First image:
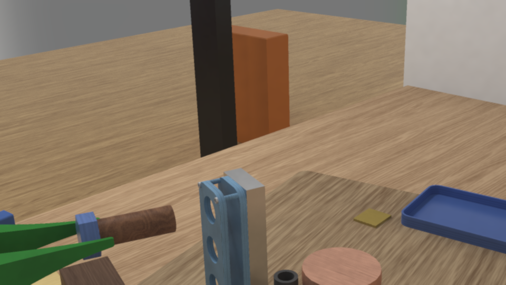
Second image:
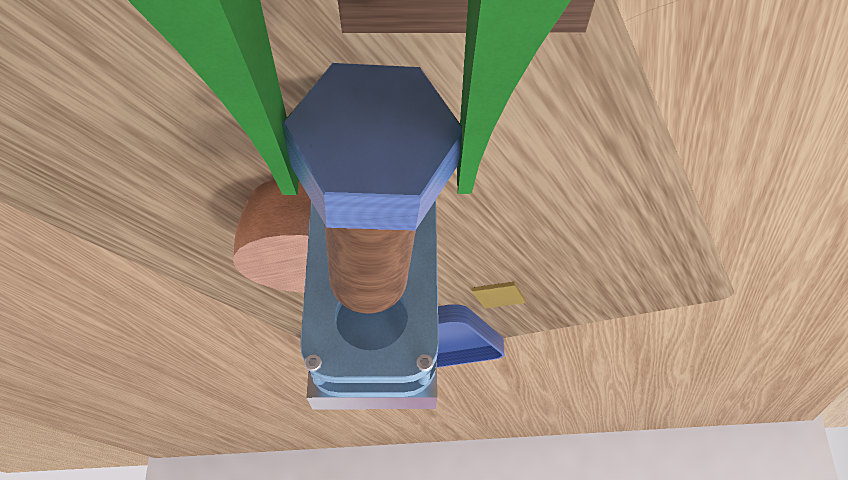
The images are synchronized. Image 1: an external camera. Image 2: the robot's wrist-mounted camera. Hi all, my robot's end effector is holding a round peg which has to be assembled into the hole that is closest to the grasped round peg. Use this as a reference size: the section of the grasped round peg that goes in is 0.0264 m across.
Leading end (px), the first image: (172, 218)
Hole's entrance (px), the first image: (209, 210)
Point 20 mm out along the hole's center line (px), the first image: (190, 214)
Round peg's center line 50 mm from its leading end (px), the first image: (120, 229)
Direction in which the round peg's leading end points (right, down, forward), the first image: [0.92, -0.16, 0.36]
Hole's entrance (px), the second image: (371, 315)
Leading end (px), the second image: (368, 276)
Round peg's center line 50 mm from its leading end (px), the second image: (371, 206)
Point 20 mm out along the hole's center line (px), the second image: (369, 295)
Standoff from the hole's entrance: 39 mm
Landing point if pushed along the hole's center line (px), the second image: (373, 316)
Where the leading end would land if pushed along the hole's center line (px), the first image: (209, 209)
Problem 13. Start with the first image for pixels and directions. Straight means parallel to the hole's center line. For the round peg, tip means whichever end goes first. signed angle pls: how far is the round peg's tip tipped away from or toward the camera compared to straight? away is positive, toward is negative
-3°
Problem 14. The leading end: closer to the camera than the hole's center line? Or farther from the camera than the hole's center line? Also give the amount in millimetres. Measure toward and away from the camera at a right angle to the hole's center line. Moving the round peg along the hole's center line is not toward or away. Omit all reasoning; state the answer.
0 mm
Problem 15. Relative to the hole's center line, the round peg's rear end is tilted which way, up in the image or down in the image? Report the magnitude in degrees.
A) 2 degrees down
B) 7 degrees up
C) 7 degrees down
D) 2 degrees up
D
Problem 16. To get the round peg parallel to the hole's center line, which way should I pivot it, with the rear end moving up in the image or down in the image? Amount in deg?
Down, 2 degrees
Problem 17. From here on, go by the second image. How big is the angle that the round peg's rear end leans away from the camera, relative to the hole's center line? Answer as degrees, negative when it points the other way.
-1
